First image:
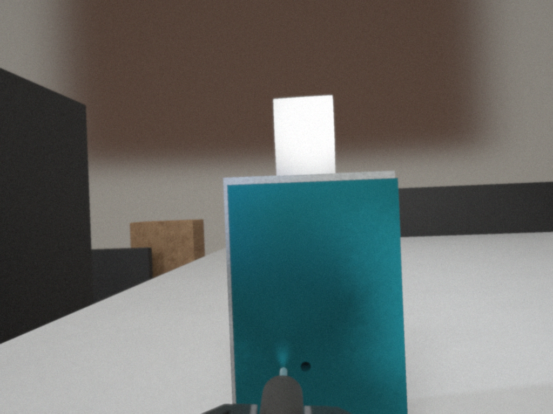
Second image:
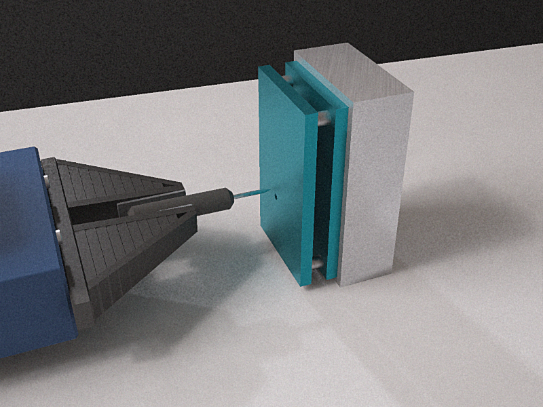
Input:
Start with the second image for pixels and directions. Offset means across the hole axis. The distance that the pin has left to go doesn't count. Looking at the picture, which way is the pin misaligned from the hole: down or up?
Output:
Up
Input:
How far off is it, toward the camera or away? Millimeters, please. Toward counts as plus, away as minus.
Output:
-5 mm
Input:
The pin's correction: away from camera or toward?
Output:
Toward the camera.
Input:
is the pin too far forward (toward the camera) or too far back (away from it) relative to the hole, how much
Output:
too far back, 5 mm
